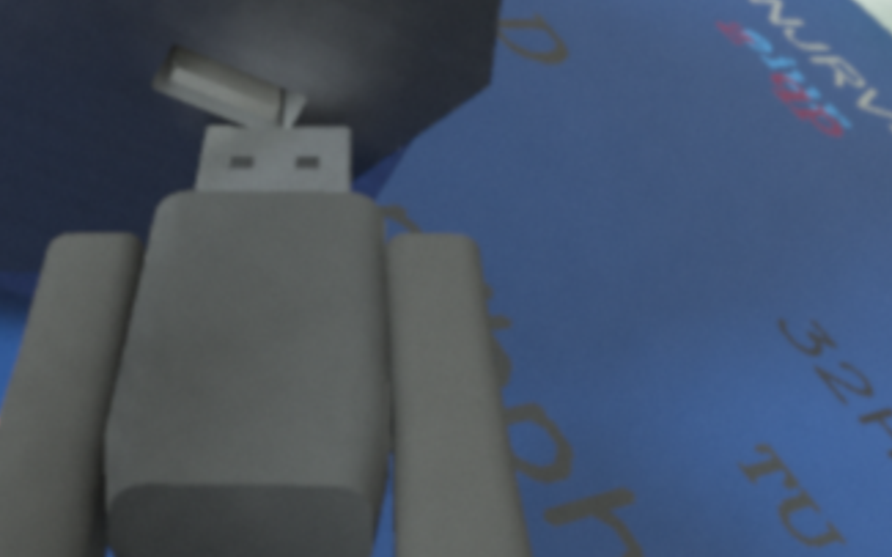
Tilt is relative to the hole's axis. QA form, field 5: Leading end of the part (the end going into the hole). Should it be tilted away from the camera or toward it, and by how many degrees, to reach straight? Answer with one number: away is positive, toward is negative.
-5.6°

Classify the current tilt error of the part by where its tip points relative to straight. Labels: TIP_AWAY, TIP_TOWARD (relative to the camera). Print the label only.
TIP_AWAY

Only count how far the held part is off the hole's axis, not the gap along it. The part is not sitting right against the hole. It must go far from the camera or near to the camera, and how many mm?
Near to the camera, by 4.0 mm.

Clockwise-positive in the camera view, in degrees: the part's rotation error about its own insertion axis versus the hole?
-26.6°

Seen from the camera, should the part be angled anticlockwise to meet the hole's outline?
No

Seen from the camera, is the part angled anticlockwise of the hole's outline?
Yes

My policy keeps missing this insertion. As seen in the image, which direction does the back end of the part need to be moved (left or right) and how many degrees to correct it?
Right, 1.6 degrees

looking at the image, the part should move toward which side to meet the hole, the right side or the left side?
the left side

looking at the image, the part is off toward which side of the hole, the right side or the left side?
the right side

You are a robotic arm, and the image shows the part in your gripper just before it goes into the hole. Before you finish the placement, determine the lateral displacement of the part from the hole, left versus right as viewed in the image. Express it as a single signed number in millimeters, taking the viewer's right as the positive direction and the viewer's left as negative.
+4.6 mm
